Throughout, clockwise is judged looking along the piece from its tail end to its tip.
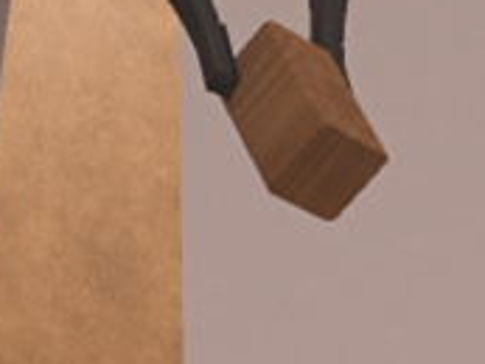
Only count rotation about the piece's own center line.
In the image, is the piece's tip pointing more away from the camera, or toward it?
Toward
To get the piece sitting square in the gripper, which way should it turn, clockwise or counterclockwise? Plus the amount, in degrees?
18 degrees clockwise
